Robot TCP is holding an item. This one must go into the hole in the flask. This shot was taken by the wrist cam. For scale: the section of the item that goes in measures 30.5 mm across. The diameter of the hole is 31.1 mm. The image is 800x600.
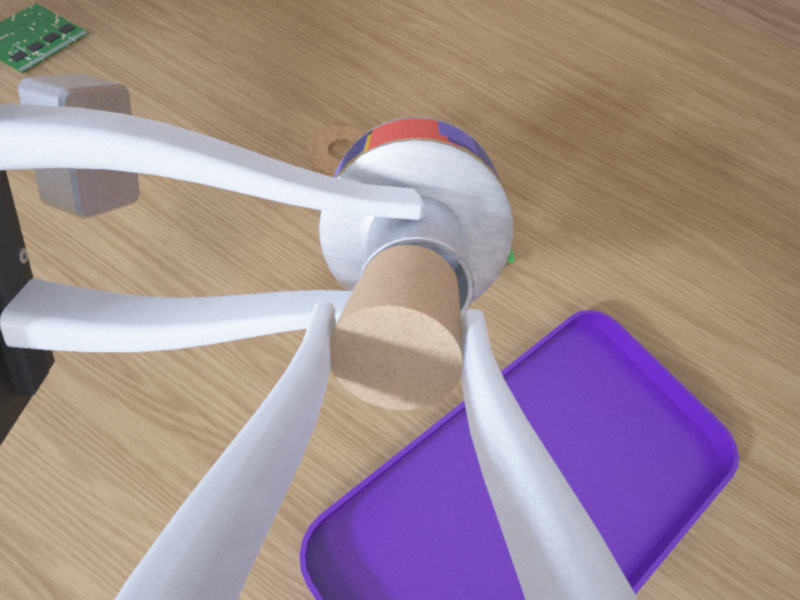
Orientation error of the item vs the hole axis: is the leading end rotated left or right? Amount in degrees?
6° right
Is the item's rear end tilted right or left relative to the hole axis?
left
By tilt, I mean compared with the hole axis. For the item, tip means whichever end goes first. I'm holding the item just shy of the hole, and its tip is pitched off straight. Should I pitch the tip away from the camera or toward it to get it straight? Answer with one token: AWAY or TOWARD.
AWAY
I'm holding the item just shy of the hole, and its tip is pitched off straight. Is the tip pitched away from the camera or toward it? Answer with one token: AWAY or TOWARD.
TOWARD
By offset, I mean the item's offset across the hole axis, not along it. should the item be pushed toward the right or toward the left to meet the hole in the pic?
toward the right
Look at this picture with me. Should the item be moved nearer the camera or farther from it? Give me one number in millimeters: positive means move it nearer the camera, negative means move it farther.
-3.7 mm
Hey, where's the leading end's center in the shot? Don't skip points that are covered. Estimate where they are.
(410, 287)
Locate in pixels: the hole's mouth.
(416, 290)
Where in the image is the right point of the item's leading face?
(458, 290)
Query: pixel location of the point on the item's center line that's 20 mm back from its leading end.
(400, 329)
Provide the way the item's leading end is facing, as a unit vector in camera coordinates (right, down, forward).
[0.14, -0.57, 0.81]
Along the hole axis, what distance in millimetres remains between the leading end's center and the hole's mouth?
4.3 mm
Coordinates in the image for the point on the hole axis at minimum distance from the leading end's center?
(416, 297)
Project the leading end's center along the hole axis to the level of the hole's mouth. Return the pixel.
(410, 279)
